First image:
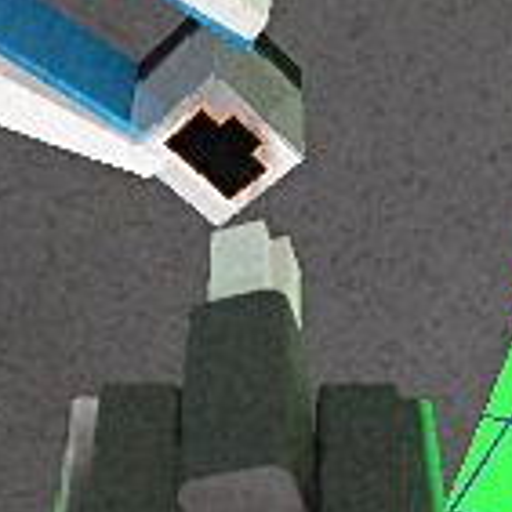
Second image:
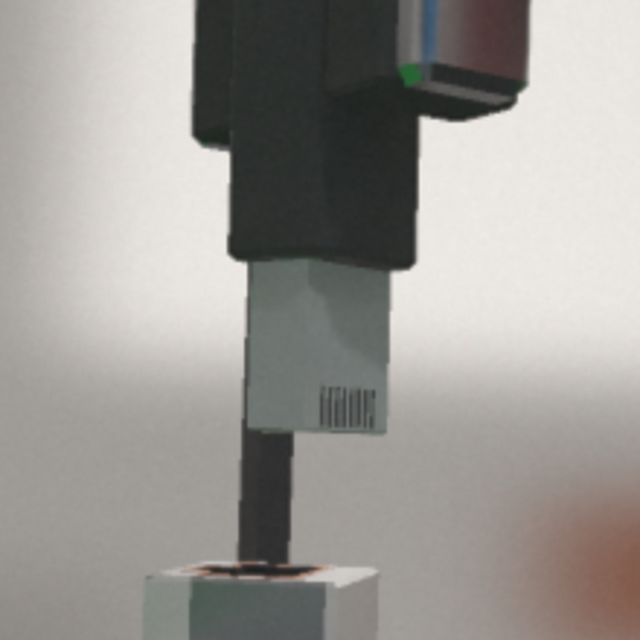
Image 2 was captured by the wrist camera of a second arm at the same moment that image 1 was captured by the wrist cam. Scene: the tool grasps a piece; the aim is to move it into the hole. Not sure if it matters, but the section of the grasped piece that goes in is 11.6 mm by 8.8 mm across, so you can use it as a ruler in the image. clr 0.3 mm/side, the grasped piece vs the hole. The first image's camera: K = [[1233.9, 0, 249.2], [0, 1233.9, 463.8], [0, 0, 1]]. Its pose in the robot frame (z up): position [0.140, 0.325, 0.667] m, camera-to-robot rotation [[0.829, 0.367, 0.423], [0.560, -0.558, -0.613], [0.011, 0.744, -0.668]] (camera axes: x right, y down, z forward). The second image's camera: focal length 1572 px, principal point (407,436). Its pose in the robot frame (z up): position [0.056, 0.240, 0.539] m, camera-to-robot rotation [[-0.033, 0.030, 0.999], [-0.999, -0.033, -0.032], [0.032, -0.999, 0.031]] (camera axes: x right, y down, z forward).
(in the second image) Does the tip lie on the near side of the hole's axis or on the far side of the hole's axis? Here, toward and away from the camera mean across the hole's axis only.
far side

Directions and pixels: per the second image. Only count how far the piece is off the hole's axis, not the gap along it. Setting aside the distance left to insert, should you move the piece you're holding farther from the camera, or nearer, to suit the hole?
Nearer

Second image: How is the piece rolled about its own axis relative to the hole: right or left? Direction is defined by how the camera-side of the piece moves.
left

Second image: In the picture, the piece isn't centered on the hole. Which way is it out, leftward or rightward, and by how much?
Rightward, 4 mm
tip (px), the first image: (251,261)
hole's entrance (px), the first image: (215,156)
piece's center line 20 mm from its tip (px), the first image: (250,368)
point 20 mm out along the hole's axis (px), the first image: (211,252)
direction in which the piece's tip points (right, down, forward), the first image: [0.01, -0.73, 0.68]
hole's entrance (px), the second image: (267,571)
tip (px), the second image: (318,432)
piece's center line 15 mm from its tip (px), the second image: (322,265)
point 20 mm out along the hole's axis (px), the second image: (274,333)
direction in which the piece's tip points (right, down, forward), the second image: [-0.03, 1.00, -0.01]
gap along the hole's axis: 12 mm
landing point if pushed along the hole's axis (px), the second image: (314,564)
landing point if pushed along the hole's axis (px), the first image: (251,205)

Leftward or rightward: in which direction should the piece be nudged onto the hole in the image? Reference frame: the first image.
Leftward

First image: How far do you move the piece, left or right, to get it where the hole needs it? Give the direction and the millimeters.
5 mm left
